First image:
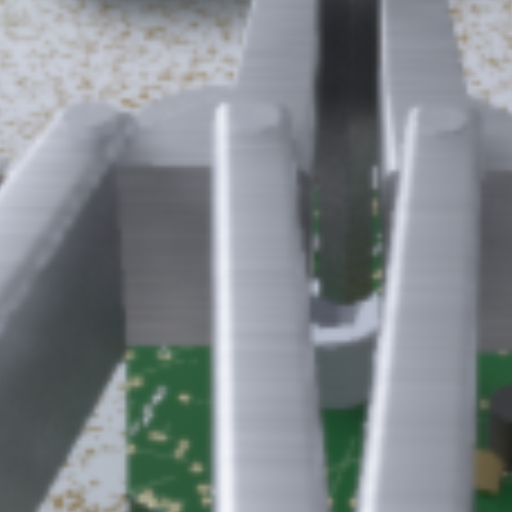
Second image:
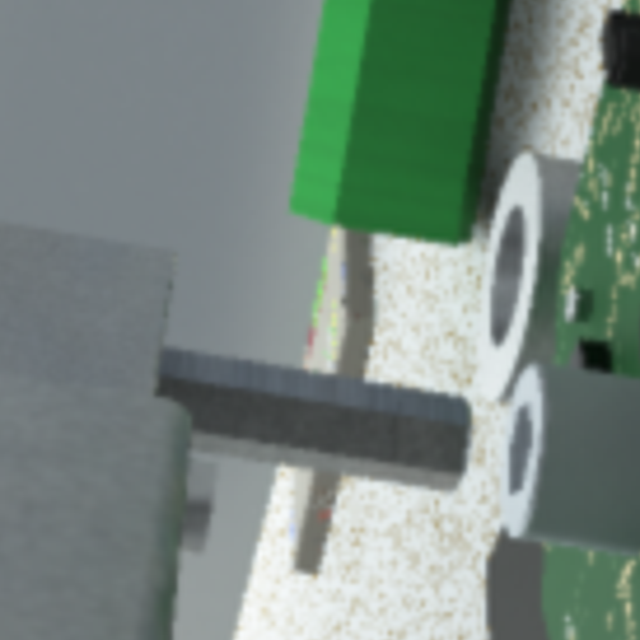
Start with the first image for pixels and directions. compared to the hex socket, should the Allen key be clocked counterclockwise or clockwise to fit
clockwise
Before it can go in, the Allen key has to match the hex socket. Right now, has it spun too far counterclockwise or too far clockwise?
counterclockwise
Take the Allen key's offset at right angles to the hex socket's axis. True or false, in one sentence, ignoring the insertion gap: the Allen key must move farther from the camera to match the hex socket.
True, it must move farther from the camera.
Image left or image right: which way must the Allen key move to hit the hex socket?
Image left
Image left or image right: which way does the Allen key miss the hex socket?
Image right
